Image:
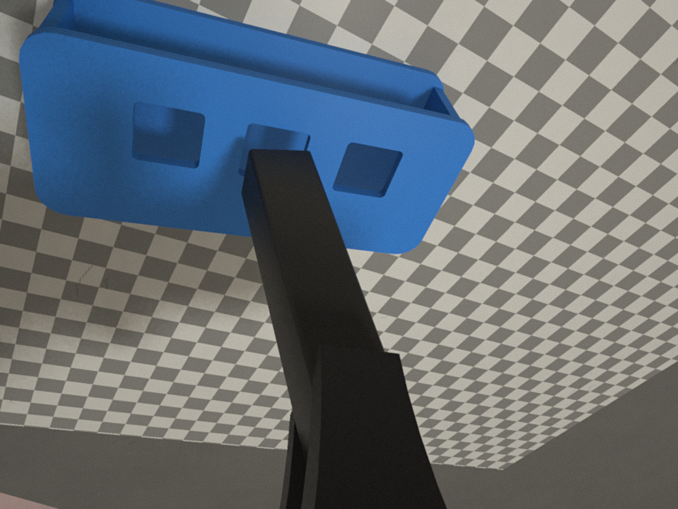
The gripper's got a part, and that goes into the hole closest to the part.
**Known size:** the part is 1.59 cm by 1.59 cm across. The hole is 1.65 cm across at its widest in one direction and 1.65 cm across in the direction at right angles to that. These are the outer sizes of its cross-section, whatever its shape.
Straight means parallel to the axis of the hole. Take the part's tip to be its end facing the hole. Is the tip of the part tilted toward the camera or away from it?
toward
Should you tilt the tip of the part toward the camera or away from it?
away
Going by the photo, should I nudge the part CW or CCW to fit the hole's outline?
Nudge it 3° CW.
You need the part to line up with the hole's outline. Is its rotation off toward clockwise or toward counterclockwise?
It's off toward counterclockwise.
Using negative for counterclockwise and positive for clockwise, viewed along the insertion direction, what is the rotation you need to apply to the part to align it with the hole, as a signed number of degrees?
+3°
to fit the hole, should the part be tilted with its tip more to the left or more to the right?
right
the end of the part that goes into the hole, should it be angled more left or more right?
right
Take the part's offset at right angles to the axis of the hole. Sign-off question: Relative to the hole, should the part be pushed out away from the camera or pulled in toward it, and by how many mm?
In toward the camera, 0.9 mm
